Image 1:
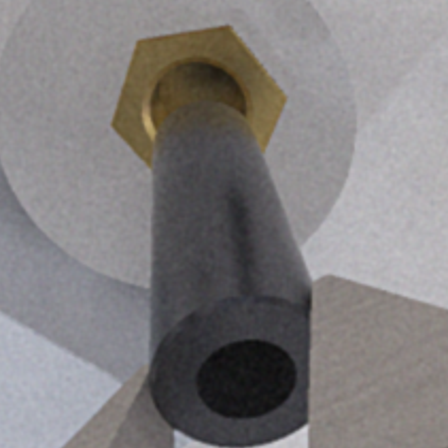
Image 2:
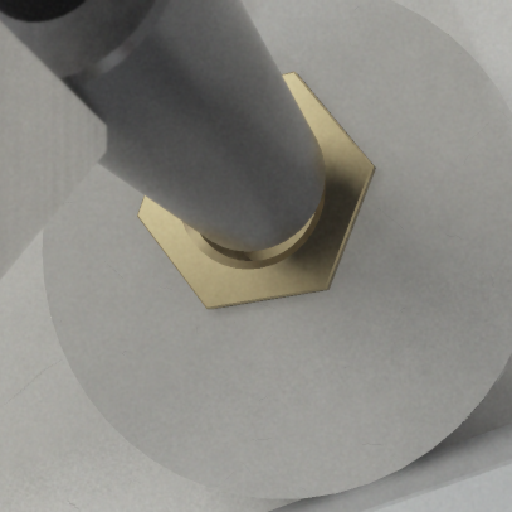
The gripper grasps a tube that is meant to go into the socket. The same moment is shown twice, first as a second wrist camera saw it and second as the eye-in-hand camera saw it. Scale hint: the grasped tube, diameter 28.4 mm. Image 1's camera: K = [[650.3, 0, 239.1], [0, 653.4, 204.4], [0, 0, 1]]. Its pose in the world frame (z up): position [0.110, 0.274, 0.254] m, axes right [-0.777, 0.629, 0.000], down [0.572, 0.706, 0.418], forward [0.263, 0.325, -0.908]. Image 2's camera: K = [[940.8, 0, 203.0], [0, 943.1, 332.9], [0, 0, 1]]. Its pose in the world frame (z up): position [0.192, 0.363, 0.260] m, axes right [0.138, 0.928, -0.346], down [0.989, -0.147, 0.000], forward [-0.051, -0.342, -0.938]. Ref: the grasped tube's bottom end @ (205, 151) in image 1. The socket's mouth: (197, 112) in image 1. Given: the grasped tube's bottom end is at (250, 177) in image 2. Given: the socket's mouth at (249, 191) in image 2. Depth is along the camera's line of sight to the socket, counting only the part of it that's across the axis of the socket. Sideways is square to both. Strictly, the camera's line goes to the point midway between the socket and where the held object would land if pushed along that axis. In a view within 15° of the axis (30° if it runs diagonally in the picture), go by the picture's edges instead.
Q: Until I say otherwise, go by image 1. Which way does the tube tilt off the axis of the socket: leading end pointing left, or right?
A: Left
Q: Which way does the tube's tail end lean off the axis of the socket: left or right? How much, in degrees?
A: Right, 7°
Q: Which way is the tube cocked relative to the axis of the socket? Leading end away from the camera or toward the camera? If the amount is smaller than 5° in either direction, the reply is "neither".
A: neither
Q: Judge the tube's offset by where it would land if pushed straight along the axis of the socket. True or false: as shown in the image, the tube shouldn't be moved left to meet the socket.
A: False
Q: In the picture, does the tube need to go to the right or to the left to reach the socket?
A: It needs to go to the left.
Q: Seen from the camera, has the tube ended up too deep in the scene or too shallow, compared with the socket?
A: Too deep
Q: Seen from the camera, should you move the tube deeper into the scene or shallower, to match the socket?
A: Shallower
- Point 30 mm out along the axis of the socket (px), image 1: (190, 147)
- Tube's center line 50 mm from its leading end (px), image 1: (221, 242)
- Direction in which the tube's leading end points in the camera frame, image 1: [-0.11, -0.44, 0.89]
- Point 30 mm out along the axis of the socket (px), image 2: (199, 168)
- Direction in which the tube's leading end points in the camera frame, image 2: [0.27, 0.09, 0.96]
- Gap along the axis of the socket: 18.4 mm
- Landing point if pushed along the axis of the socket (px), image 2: (277, 191)
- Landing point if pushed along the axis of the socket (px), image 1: (208, 130)
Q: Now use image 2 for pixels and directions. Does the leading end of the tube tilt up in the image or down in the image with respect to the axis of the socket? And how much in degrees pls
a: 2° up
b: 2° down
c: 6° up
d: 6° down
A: d
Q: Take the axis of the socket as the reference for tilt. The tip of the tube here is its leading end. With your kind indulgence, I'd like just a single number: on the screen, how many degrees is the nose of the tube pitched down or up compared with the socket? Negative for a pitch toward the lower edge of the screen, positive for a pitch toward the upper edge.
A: -6°
